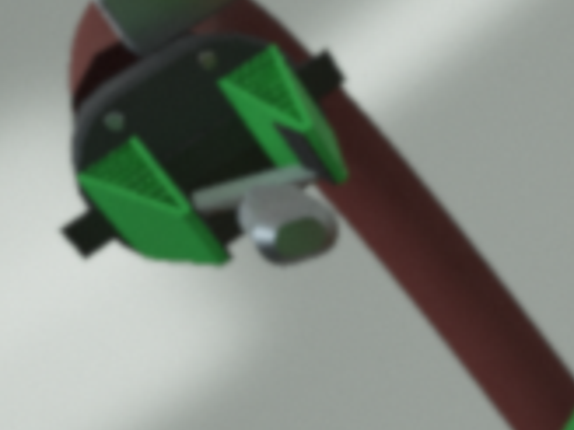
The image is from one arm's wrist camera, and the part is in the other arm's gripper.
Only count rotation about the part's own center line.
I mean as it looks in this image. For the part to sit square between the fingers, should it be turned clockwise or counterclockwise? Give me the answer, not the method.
Counterclockwise
